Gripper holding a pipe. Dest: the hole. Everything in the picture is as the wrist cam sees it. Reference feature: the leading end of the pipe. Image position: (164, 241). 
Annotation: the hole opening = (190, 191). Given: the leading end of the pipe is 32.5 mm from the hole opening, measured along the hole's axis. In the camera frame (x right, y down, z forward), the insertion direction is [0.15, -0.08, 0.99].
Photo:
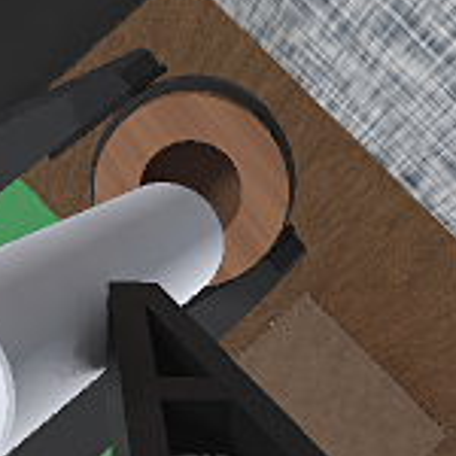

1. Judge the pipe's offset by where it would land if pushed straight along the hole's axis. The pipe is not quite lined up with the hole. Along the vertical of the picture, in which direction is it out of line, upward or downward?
Downward
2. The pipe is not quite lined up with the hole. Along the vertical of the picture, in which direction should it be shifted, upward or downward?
Upward
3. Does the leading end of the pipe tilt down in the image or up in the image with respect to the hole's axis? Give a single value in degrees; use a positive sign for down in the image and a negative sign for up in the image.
0
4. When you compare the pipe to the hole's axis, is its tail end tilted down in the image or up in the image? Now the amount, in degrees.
0°
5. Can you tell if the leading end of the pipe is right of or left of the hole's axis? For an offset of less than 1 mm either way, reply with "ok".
Left
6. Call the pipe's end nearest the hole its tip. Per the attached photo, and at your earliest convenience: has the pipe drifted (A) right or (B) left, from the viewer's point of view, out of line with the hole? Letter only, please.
B
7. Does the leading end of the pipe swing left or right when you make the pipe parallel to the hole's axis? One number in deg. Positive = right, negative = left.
-9
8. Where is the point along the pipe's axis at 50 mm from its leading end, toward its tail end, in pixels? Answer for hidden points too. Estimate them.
(39, 318)
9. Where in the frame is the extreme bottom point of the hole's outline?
(189, 242)
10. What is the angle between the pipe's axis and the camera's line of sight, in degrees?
13°
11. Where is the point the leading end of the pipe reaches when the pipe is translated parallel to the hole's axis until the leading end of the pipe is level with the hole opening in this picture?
(172, 207)
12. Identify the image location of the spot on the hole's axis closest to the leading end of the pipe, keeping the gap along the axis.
(184, 222)
